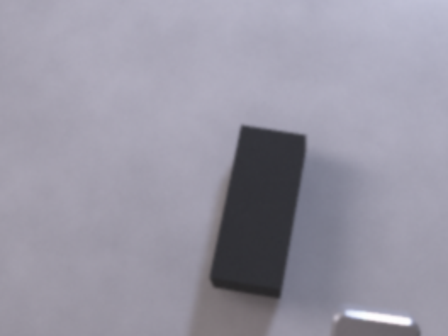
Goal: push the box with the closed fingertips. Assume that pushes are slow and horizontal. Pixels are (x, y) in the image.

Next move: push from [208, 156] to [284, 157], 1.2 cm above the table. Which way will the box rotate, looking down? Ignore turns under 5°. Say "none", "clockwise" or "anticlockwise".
clockwise
